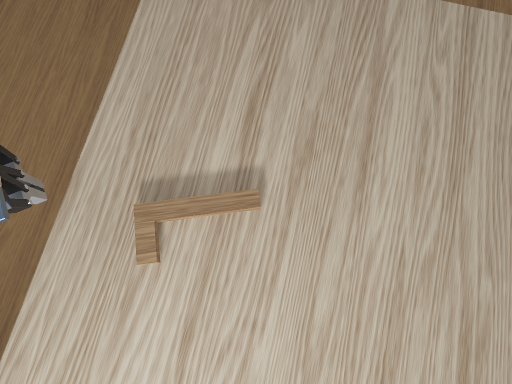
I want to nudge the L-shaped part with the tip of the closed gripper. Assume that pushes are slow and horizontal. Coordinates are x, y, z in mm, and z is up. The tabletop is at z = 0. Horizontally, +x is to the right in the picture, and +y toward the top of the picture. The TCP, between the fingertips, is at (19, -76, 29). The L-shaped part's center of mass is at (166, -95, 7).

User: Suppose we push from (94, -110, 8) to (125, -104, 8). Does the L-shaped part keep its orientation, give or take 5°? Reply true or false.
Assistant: true
